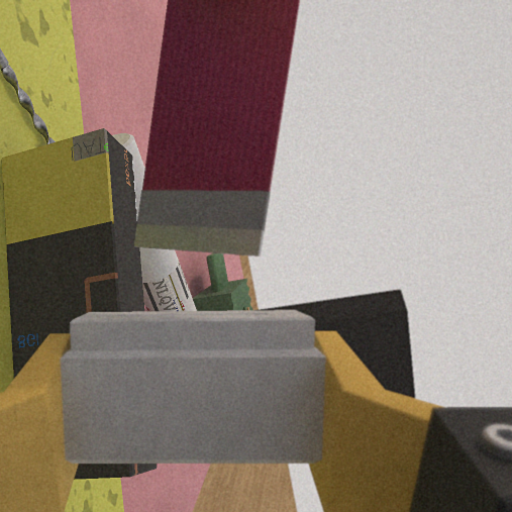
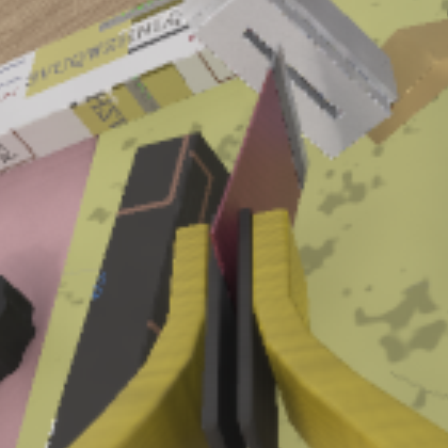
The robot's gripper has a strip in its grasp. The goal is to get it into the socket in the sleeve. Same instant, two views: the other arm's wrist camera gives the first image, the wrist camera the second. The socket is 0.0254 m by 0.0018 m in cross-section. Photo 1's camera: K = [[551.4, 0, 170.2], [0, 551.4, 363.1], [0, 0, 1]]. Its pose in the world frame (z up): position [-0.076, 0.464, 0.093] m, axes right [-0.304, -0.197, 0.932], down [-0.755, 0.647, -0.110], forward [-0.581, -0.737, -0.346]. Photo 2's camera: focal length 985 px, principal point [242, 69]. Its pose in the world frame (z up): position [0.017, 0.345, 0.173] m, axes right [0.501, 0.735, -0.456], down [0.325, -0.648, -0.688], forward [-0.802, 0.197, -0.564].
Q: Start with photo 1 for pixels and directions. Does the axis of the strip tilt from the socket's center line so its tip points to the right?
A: No
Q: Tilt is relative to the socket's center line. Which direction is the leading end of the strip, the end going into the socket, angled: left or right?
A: left
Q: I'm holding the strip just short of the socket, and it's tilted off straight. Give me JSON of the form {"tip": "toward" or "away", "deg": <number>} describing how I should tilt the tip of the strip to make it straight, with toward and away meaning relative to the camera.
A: {"tip": "away", "deg": 5}
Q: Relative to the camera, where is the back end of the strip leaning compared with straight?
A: Away from the camera
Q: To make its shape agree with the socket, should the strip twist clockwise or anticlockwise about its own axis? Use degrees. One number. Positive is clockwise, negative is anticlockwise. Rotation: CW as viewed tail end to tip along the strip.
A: -31
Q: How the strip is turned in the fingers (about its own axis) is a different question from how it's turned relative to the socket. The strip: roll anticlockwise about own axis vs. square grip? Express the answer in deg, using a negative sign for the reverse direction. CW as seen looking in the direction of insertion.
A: 0
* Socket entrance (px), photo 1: [191, 314]
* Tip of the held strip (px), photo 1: [193, 251]
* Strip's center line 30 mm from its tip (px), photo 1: [219, 67]
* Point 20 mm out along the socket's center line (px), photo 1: [190, 194]
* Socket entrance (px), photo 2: [293, 75]
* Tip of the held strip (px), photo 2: [293, 104]
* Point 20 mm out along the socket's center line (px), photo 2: [296, 135]
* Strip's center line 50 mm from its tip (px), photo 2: [242, 283]
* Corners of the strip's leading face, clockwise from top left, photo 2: [277, 44], [281, 43], [308, 162], [304, 162]
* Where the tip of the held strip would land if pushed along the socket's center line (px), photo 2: [291, 74]
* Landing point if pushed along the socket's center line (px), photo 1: [193, 314]
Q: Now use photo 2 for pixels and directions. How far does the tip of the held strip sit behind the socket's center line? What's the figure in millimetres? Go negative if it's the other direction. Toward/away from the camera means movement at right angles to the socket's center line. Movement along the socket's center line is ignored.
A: -0.3
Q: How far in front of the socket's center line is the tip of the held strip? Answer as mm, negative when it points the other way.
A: 0.3
